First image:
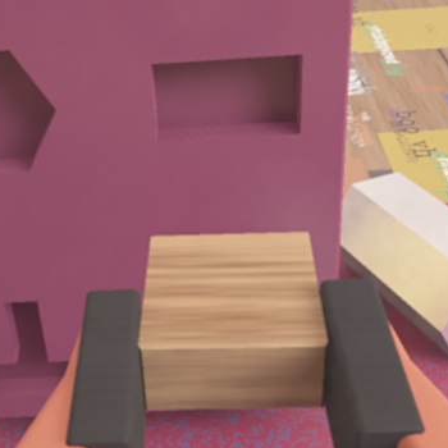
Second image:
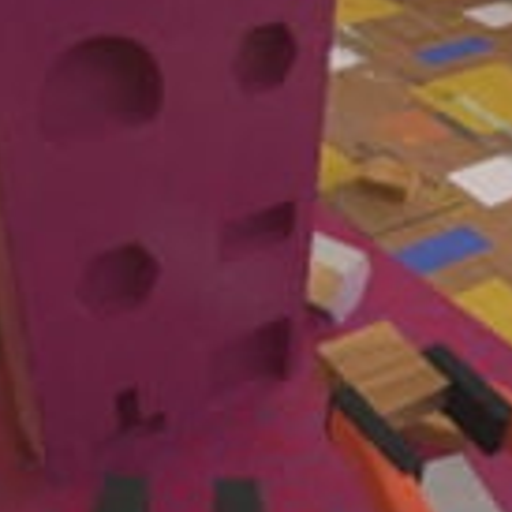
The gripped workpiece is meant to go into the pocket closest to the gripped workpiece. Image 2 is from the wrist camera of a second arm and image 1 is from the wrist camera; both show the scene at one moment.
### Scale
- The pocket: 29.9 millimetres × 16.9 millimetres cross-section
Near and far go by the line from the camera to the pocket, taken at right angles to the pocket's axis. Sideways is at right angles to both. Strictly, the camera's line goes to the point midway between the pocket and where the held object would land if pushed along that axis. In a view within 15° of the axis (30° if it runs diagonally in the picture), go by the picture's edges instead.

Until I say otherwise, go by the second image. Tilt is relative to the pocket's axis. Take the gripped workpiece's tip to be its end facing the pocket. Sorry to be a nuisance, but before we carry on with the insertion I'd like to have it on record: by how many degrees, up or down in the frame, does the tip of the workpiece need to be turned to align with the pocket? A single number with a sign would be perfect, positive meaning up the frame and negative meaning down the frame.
-1.6°
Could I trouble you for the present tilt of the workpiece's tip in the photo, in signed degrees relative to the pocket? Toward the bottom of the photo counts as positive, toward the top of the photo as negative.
-1.6°
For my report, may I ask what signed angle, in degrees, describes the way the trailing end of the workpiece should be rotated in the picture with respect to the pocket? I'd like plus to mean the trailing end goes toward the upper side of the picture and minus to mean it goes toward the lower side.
+1.6°
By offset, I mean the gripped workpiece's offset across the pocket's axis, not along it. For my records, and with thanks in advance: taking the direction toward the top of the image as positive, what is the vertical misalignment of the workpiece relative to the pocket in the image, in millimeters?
-5.4 mm
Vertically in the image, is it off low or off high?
Low
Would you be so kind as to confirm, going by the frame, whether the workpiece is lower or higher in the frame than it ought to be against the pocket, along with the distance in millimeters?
Lower, 5.4 mm
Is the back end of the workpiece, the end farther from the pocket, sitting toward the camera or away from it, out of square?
Toward the camera
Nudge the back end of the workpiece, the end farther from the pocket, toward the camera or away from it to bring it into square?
Away from it
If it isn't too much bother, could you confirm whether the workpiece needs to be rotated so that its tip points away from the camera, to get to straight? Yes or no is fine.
No
